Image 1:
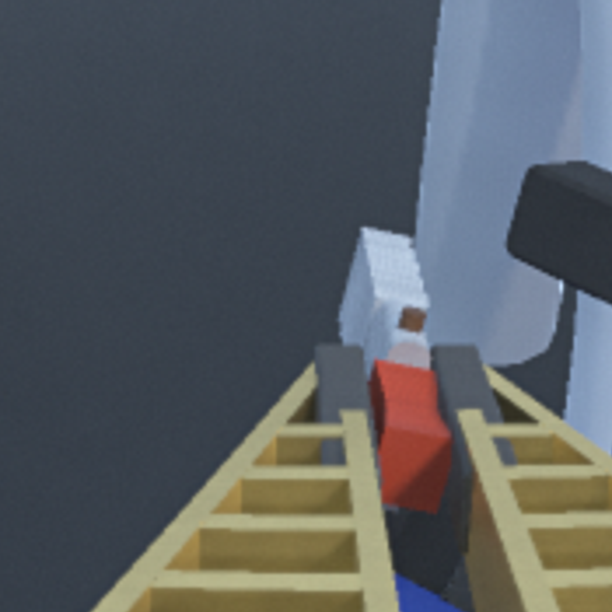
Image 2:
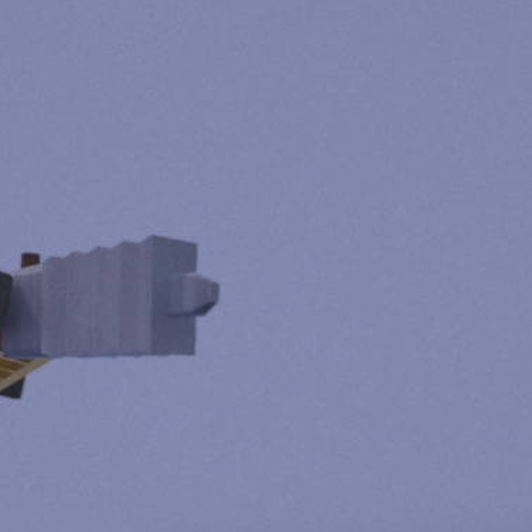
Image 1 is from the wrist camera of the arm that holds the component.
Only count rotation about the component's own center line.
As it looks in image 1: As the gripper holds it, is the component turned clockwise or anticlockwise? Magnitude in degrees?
Clockwise, 12°
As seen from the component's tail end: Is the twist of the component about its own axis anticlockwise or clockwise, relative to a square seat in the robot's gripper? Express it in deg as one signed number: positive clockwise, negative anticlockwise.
12
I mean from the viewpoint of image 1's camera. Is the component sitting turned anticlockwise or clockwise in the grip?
Clockwise
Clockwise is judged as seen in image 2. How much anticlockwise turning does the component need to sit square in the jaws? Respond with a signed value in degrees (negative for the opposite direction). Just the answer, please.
-12
